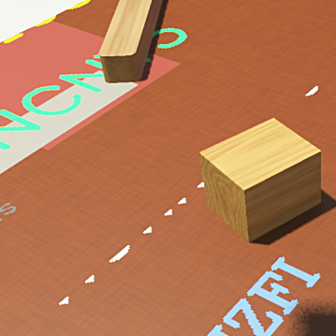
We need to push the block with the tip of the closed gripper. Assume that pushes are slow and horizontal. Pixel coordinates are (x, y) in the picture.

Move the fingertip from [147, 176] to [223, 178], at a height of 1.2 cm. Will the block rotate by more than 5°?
No
